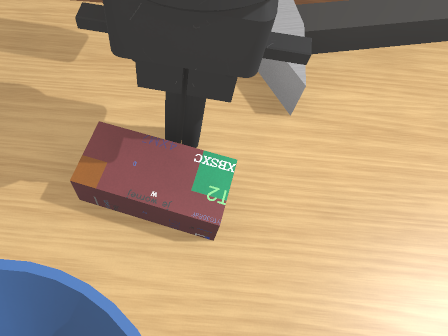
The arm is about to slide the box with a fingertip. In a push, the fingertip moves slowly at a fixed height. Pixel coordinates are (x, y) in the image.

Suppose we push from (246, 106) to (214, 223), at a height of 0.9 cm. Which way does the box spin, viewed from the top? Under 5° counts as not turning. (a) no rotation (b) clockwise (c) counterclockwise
b
